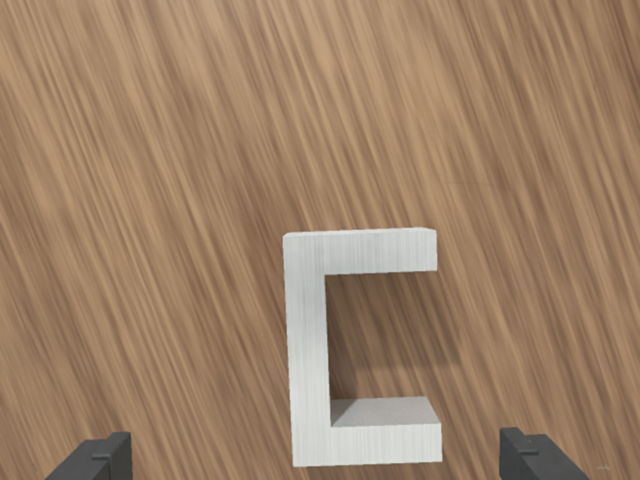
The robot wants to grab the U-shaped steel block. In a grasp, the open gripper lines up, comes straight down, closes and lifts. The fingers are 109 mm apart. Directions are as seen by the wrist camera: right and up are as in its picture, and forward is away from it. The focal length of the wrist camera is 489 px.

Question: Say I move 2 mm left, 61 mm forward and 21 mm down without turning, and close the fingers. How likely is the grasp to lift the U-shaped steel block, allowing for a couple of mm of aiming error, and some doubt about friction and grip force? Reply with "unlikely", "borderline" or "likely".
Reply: borderline

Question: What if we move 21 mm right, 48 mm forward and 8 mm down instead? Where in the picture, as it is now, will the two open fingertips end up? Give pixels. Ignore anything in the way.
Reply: (233, 422) and (508, 419)

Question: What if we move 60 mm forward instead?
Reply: (187, 392) and (446, 389)

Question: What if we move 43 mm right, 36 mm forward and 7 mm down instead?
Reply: (286, 432) and (580, 429)
